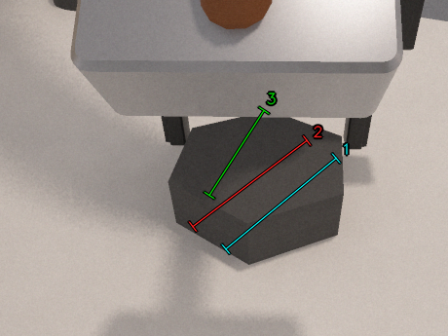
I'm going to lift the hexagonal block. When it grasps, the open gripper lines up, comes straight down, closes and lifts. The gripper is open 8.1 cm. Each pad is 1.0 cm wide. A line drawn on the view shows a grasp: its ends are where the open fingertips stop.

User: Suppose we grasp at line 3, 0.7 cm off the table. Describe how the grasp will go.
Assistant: A finger hits the hexagonal block on the way in.
